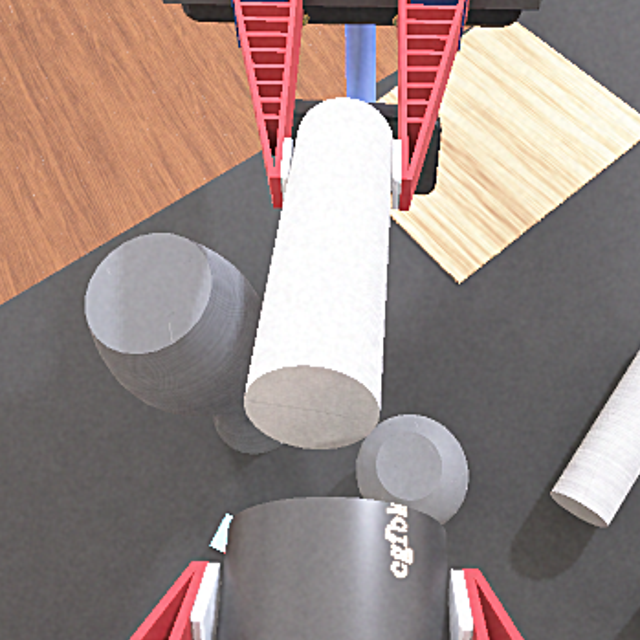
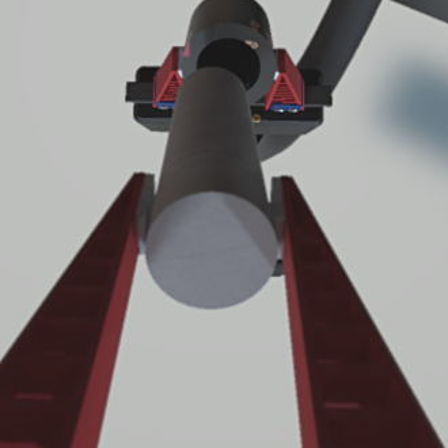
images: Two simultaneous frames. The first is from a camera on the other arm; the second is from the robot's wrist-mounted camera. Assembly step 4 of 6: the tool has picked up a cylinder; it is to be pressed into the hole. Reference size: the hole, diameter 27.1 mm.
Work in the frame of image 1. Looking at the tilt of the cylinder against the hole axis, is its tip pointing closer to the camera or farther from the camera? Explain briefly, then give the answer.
Tip at (311, 410)
50 mm back along its center line: (332, 246)
If it were straight, that would be at (323, 217)
The difference has a component of 25.6 px farther from the camera
At about 2.9 px/mm, that's 25.6 / 2.9 = 8.8 mm
Its back end leans asin(8.8 / 50) = 10° that way, so its tip points closer to the camera
Final answer: Closer

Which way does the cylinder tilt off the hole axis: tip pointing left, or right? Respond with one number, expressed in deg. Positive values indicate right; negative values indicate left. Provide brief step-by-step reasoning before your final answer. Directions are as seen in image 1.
Tip at (311, 410)
50 mm back along its center line: (332, 246)
If it were straight, that would be at (323, 217)
The difference has a component of 10.0 px right
At about 4.25 px/mm, that's 10.0 / 4.25 = 2.4 mm
Its back end leans asin(2.4 / 50) = 3° that way, so its tip points left
Final answer: -3

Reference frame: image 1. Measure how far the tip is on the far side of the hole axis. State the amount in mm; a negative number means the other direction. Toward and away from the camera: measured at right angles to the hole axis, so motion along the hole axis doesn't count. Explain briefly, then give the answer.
Image 1: tip at (311, 410), hole at (337, 534)
Image 2: tip at (212, 101), hole at (228, 67)
Let g be the gap along the axis, d the offset away from image 1's camera, and s the offset to the right in image 1
s ≈ -6.0 mm
In image 1 it looks 24.0 mm out along the axis: 0.95 g - 0.3 d - 0.01 s = 24.0
In image 2 it looks 12.7 mm out along the axis: 0.43 g - 0.9 d - 0.05 s = 12.7
Solving: g = 24.6 mm, d = -2.0 mm
Final answer: -2.0
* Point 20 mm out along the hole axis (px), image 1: (340, 436)
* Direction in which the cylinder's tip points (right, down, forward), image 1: [-0.07, 0.79, -0.61]
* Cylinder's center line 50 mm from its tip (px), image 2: (211, 158)
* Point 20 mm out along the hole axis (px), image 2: (227, 90)
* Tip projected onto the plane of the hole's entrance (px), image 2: (214, 72)
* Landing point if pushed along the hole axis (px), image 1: (304, 530)
